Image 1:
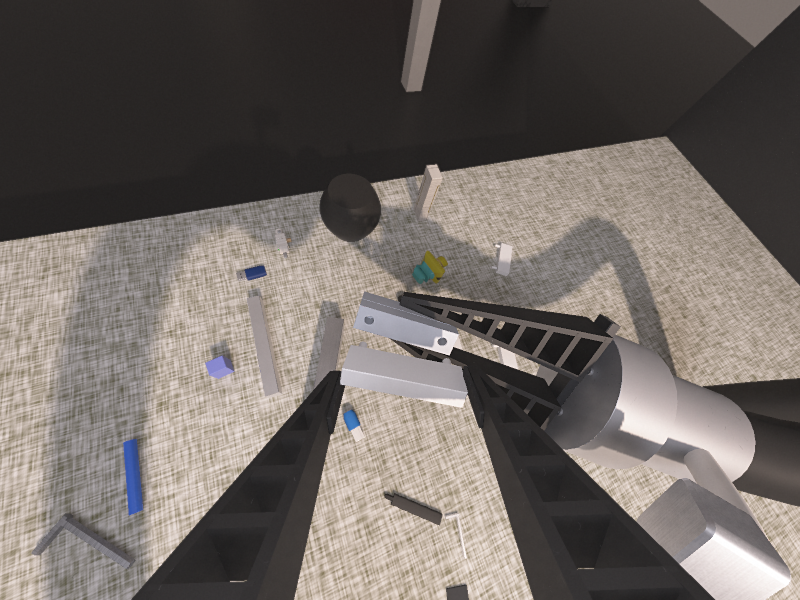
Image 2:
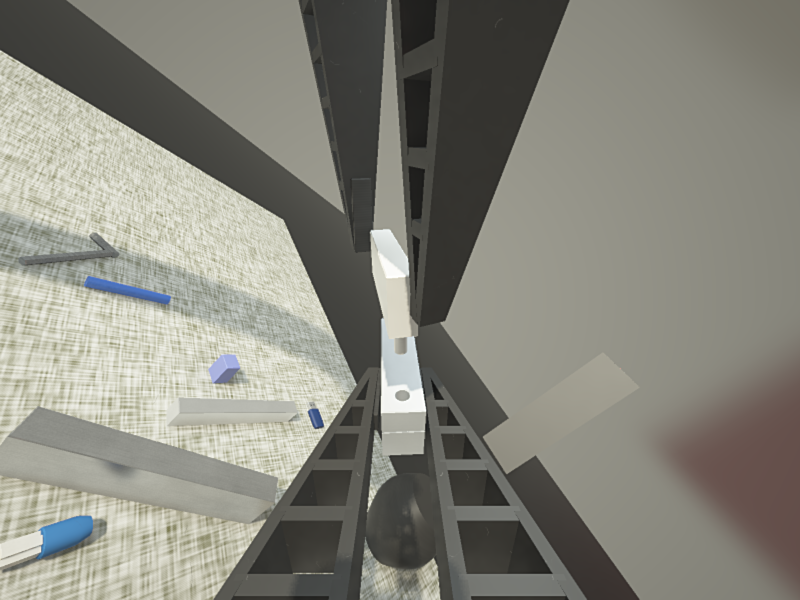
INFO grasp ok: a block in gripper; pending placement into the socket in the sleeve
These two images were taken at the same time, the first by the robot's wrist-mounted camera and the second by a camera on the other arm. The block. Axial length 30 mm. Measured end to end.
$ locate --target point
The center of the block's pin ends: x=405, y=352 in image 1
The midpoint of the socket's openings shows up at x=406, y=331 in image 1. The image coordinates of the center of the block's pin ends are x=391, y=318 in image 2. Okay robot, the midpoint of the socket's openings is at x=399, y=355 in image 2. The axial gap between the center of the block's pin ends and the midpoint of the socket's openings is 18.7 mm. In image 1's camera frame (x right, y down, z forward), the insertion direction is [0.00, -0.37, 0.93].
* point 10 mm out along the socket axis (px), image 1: x=406, y=339
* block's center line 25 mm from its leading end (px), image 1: x=403, y=382
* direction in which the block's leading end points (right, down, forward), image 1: [0.04, -0.38, 0.92]
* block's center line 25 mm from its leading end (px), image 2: x=389, y=260
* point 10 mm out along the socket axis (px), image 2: x=399, y=336
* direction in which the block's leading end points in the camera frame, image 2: [0.02, 0.90, 0.44]
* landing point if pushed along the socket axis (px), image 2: x=391, y=355
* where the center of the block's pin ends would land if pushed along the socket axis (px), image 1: x=404, y=336

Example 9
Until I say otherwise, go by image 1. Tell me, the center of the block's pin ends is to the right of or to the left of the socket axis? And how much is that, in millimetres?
left, 1 mm

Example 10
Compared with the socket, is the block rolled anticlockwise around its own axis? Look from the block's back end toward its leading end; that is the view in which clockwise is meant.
yes

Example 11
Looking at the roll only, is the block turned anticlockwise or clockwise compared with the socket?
anticlockwise

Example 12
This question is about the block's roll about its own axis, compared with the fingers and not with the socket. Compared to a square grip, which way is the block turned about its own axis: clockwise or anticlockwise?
clockwise

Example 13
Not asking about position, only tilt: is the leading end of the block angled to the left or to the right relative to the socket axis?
right

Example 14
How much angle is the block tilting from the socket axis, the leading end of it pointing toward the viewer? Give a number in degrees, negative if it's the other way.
1

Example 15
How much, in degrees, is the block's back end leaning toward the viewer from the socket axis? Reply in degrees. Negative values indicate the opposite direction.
-1

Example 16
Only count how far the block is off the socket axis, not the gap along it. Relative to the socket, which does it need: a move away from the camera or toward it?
toward

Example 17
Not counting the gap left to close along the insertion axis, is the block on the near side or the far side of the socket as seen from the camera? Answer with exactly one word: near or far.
far
